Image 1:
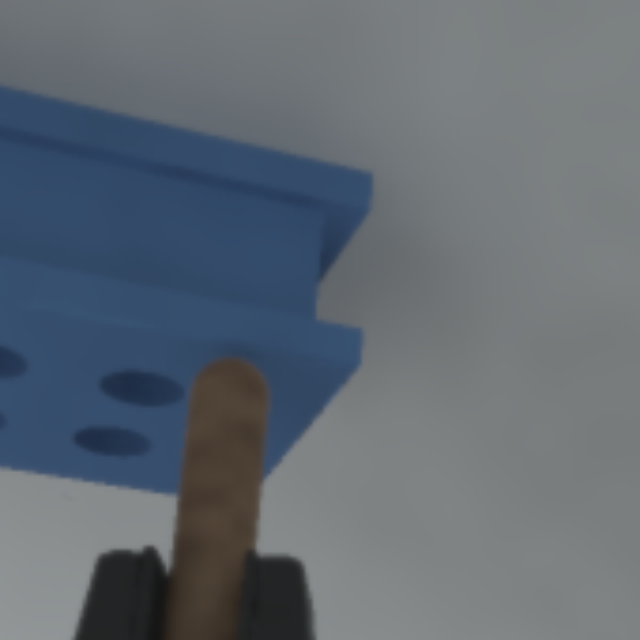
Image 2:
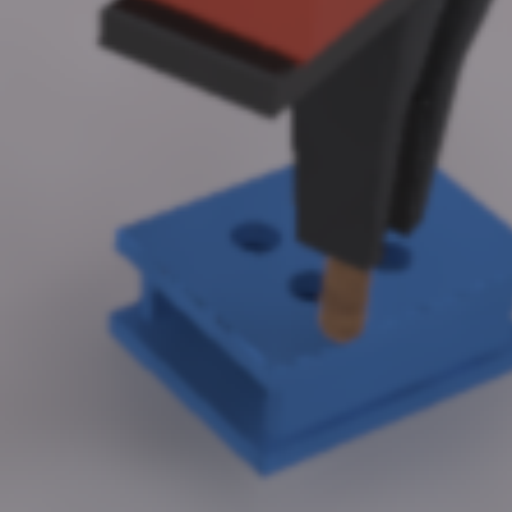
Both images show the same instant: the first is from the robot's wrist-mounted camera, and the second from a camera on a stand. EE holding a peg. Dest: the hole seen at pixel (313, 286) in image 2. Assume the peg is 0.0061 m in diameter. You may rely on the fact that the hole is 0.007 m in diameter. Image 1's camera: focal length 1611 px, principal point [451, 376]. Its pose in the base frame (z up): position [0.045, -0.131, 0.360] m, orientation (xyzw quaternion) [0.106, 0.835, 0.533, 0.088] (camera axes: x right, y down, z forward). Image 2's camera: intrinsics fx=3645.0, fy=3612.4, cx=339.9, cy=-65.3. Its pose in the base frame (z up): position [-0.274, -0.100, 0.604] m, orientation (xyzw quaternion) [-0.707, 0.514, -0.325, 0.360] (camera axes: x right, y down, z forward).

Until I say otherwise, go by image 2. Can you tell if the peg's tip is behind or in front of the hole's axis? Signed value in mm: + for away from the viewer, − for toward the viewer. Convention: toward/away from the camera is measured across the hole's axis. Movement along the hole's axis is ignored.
-12.1
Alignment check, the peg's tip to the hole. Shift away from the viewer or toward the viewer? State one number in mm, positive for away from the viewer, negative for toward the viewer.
12.1
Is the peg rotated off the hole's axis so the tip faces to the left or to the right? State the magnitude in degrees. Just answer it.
left, 1 degree
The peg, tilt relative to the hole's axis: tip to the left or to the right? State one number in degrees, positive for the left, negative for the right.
1
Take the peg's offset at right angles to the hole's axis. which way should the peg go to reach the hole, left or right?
left
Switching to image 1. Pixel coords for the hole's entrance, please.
[142, 389]
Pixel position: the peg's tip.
[233, 362]
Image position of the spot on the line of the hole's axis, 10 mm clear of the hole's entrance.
[127, 502]
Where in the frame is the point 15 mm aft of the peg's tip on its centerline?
[214, 546]
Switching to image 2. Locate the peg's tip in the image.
[339, 336]
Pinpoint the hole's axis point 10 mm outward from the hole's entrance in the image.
[319, 227]
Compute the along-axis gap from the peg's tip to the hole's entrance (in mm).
1.6 mm
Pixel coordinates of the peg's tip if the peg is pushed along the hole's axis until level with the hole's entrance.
[338, 346]
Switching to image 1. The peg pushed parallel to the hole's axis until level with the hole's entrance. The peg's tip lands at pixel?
[235, 343]
